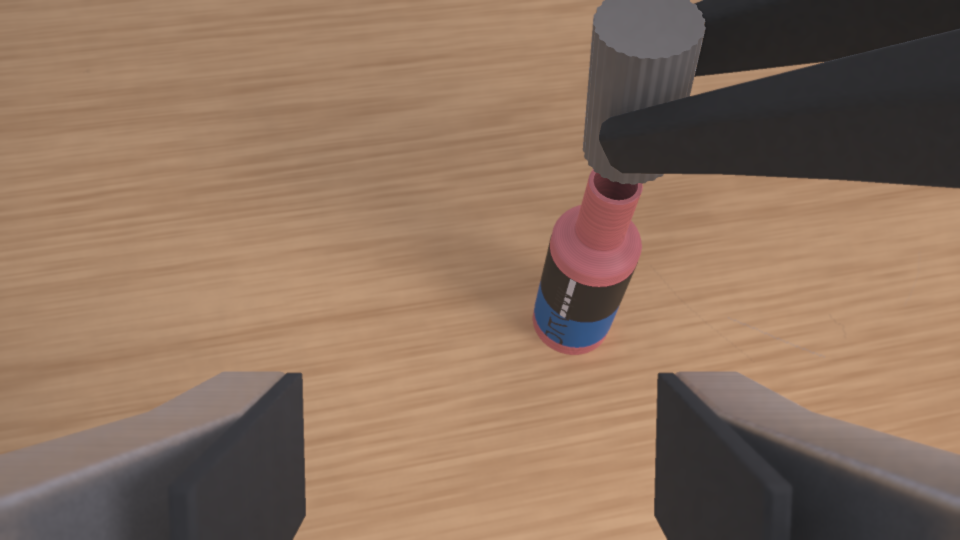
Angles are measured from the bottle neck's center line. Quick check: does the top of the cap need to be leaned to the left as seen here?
No.
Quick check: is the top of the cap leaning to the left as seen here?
Yes.
